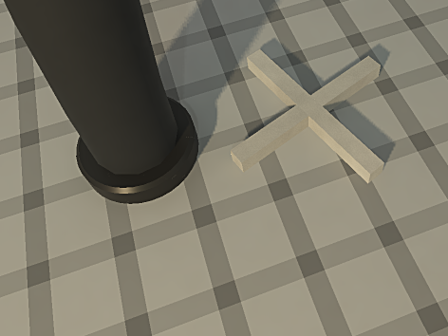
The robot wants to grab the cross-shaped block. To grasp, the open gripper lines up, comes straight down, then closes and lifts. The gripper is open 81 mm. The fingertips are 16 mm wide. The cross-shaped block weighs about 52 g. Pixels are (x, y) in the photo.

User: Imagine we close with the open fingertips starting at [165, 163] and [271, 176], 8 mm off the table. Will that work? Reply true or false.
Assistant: false
